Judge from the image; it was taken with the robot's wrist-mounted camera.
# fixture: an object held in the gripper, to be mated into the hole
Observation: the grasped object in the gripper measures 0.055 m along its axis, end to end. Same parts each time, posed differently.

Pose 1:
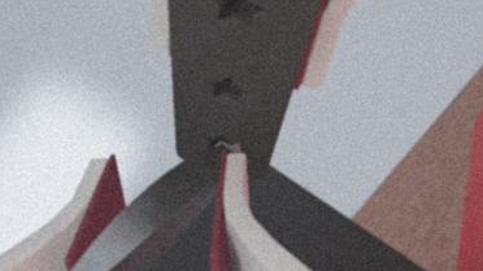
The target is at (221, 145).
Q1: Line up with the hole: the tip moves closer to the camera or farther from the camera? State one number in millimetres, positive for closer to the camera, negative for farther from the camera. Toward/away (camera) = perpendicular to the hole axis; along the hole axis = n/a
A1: -1.8
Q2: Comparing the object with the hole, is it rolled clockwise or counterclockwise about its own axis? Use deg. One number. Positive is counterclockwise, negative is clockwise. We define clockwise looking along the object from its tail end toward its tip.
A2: -6
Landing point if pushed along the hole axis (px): (235, 146)
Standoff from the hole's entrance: 2.4 mm

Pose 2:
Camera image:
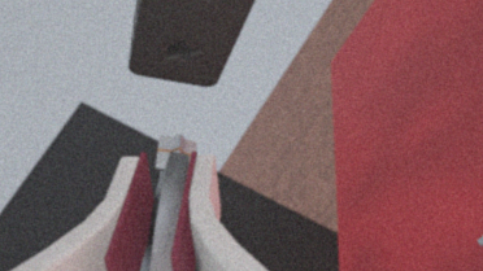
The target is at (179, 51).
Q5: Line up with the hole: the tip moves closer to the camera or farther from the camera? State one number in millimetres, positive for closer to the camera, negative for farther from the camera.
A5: -3.9
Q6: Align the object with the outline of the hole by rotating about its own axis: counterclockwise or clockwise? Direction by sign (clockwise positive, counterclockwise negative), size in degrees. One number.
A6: -1
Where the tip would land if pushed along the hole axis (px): (185, 43)
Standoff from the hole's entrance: 27.1 mm

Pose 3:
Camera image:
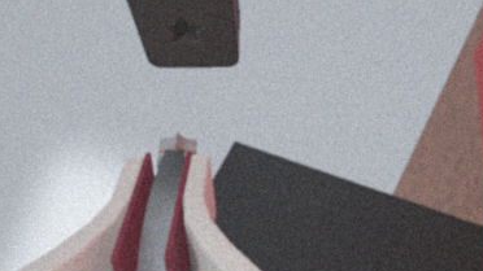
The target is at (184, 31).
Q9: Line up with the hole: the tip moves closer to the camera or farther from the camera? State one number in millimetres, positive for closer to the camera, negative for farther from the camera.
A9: 3.9
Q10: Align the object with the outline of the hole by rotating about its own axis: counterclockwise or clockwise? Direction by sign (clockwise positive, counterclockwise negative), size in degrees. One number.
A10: -2
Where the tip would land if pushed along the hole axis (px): (186, 42)
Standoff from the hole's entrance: 29.2 mm

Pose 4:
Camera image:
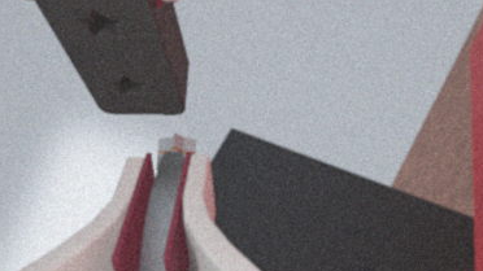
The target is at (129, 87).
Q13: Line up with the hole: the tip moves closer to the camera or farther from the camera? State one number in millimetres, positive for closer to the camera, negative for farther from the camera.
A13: -14.0
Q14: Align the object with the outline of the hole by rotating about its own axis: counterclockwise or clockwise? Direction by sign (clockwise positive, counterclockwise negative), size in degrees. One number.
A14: 0
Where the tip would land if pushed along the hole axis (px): (185, 66)
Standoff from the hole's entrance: 20.6 mm

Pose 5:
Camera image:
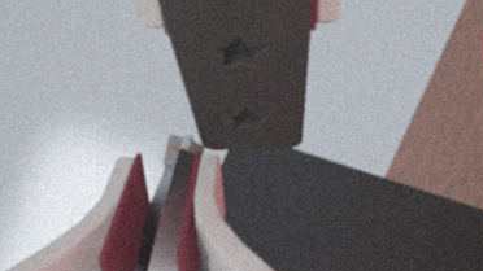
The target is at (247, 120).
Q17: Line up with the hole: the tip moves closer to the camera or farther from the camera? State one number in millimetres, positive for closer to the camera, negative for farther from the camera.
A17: 10.0
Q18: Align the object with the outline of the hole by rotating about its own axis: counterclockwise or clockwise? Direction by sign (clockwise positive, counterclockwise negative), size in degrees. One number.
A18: -28
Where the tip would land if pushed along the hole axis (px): (185, 138)
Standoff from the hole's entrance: 1.0 mm

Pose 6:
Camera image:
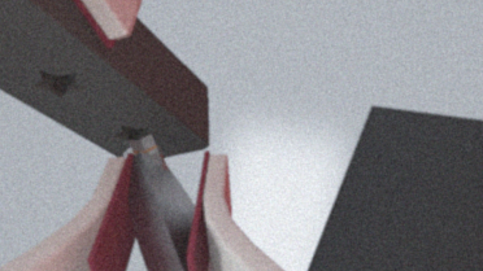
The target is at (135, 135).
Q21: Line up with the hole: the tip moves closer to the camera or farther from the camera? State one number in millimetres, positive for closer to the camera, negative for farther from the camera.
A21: 1.4
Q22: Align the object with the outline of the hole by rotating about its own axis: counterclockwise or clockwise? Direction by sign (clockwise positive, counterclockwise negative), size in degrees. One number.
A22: 4
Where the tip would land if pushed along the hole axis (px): (140, 137)
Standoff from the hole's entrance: 2.1 mm

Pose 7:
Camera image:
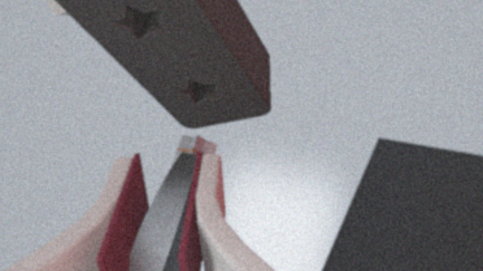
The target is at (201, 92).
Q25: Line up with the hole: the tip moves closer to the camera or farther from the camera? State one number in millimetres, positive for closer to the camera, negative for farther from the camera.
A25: 4.8
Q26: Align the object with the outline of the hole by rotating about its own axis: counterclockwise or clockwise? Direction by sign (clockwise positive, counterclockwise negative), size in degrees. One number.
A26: -18
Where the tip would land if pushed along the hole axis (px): (202, 103)
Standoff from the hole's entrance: 10.4 mm

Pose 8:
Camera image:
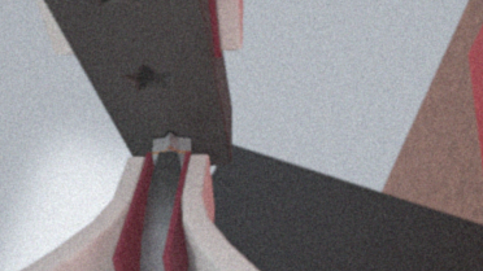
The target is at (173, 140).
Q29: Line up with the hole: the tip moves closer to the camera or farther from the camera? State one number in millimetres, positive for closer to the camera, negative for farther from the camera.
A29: 0.0
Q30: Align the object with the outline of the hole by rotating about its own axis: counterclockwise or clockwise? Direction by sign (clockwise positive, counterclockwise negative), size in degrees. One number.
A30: 0
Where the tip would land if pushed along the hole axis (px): (173, 140)
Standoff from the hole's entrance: 0.2 mm
